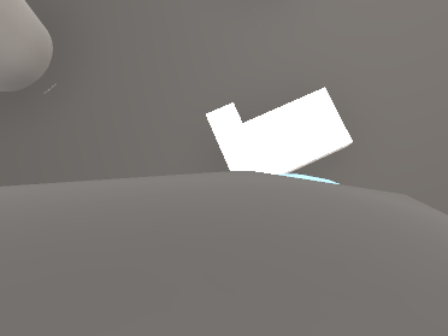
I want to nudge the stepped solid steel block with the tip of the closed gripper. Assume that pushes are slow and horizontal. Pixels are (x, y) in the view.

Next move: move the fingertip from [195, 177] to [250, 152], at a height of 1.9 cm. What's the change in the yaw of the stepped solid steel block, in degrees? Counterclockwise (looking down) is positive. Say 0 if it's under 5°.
0
